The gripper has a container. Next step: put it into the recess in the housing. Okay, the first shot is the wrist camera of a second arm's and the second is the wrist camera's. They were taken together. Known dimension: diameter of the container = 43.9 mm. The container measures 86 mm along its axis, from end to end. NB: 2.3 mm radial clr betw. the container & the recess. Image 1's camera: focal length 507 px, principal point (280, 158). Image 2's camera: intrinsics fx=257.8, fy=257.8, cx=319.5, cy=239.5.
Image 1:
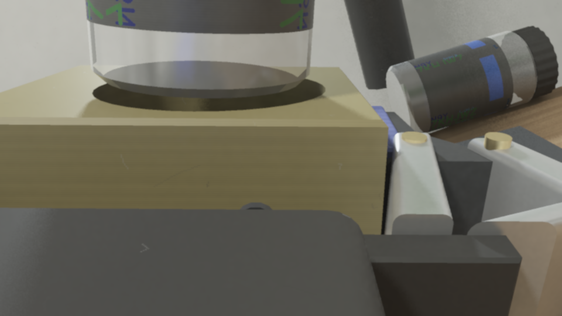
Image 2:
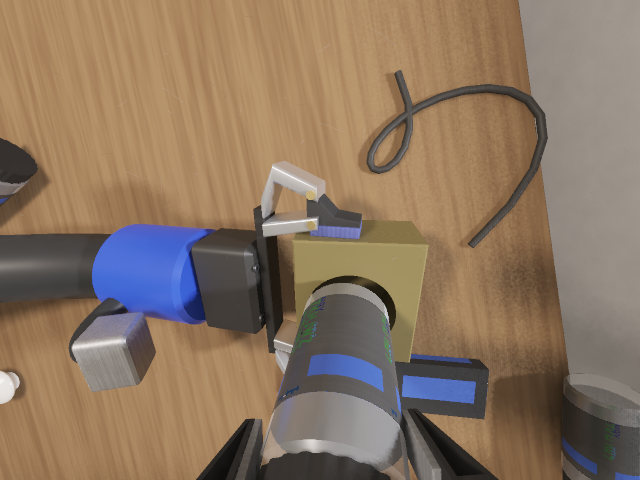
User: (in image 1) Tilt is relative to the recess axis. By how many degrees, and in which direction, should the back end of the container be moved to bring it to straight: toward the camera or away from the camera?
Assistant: 2°, away from the camera
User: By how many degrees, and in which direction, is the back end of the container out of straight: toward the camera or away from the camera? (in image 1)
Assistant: 2°, toward the camera
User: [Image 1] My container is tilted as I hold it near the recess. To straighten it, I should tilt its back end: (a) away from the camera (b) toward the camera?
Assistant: a
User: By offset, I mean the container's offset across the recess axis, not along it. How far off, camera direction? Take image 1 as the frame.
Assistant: 2.3 mm too close to the camera.
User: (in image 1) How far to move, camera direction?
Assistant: 2.3 mm away from the camera.
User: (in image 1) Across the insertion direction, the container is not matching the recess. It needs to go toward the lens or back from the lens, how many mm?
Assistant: Back from the lens, 2.3 mm.
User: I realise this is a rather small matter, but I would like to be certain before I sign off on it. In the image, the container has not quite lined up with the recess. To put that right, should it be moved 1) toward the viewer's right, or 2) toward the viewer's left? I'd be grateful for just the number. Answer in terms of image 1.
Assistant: 1
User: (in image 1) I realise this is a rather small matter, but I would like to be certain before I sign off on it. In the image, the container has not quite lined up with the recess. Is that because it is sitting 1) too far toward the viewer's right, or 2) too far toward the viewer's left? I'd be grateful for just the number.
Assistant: 2
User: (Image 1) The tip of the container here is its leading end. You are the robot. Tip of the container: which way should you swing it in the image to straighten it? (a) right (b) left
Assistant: a
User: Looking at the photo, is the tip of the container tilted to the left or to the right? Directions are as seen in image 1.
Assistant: To the left.
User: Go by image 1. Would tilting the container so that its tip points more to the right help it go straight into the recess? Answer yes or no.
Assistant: yes
